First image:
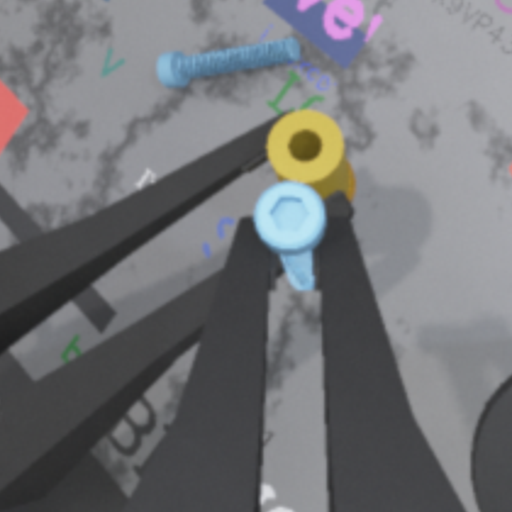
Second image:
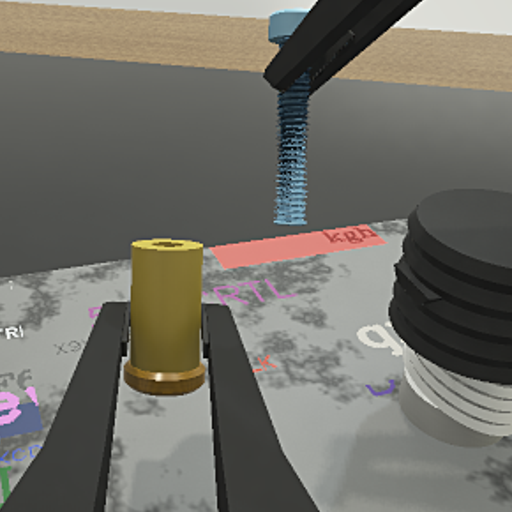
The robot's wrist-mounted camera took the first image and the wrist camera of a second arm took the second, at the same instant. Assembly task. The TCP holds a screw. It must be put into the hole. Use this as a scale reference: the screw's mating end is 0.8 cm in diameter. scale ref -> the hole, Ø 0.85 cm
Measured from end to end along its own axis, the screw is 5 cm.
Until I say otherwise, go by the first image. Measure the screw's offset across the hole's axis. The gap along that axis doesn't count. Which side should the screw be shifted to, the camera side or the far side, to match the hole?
The far side, 31.1 mm.
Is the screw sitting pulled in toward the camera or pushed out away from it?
Pulled in toward the camera, 31.1 mm.
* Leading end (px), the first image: [305, 273]
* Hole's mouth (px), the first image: [305, 145]
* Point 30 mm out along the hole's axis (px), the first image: [292, 102]
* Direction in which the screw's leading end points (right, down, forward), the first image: [0.07, 0.39, 0.92]
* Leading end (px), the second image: [290, 224]
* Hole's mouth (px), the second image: [167, 244]
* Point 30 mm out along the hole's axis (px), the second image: [170, 128]
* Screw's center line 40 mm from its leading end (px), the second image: [294, 55]
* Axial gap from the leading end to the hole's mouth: 7.6 mm
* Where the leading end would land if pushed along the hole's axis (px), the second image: [288, 256]
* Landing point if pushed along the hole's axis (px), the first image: [308, 279]
